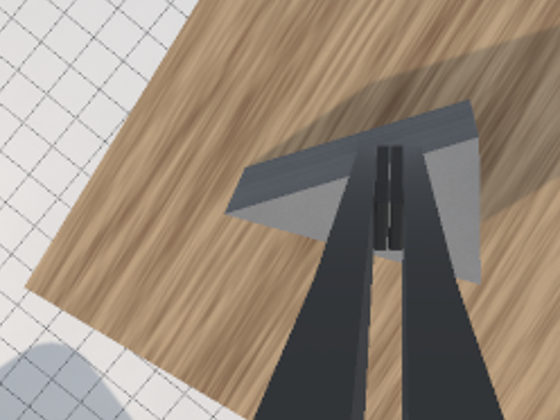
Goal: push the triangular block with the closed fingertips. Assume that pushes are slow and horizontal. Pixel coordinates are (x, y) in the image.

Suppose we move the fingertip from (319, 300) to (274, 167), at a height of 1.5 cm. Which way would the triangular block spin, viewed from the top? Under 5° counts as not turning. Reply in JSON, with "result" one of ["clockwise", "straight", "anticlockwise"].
{"result": "clockwise"}
